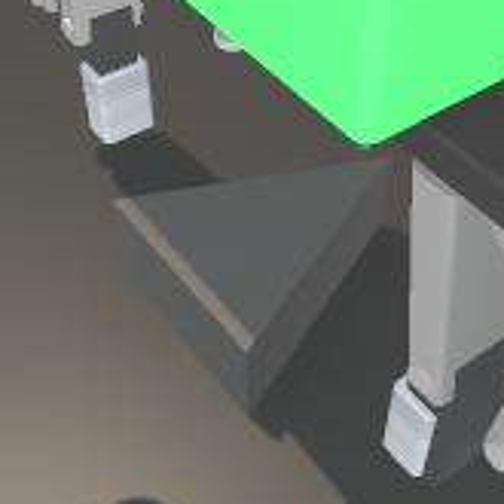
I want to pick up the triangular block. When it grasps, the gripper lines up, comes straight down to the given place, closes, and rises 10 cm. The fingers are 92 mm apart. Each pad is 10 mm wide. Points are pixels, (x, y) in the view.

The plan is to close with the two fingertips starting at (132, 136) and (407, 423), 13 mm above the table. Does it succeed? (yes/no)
yes
